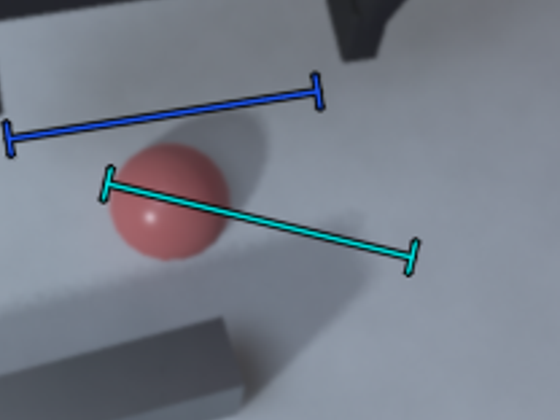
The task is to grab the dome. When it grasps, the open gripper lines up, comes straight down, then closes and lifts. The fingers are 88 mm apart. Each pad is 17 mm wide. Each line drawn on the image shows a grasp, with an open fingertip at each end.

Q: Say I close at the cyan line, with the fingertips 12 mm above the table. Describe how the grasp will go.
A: It slips out of the fingers as they lift.
